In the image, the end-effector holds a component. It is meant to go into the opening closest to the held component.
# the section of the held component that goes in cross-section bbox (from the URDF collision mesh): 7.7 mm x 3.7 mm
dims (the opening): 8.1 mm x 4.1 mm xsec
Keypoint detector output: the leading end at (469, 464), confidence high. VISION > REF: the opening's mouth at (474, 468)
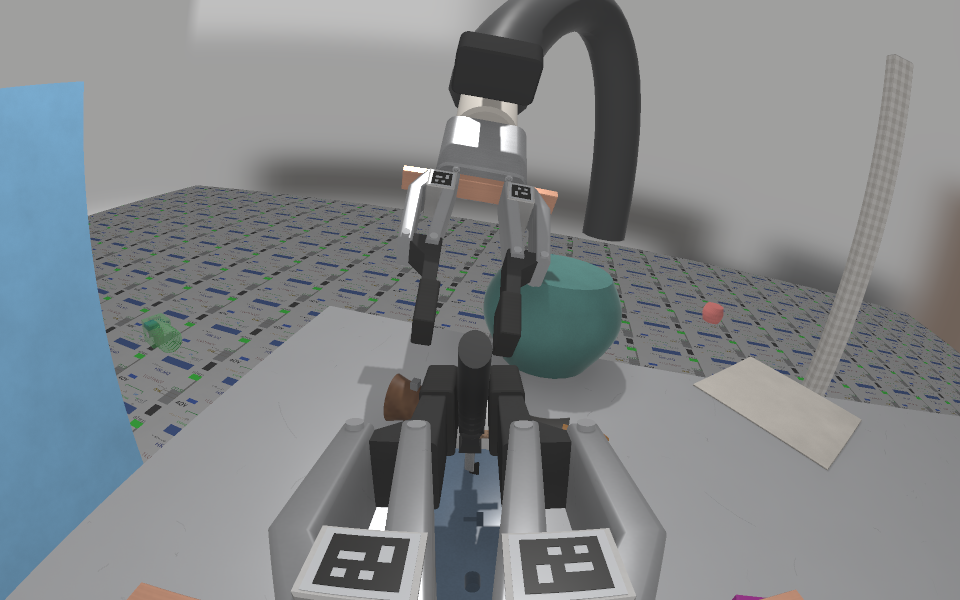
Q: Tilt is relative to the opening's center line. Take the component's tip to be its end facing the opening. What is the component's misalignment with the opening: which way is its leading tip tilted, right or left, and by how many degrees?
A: Left, 2 degrees
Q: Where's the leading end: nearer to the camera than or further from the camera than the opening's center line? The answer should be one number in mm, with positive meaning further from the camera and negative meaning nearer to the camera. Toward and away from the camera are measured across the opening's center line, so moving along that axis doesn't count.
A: 1
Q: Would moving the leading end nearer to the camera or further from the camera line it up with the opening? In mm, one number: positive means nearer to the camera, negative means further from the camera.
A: 1
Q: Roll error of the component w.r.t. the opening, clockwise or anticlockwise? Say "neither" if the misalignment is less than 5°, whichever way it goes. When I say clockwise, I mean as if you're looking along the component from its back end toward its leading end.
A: neither
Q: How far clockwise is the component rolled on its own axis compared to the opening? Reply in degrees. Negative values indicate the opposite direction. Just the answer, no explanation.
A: 0
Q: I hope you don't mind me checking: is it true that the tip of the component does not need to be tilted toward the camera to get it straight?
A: No
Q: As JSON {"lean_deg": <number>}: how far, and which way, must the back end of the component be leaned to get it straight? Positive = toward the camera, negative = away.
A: {"lean_deg": -17}
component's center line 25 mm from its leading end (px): (470, 430)
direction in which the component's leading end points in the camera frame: [-0.04, 0.77, 0.63]
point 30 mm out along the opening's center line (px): (473, 409)
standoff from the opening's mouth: 1 mm
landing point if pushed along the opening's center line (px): (469, 466)
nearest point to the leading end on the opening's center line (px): (474, 466)
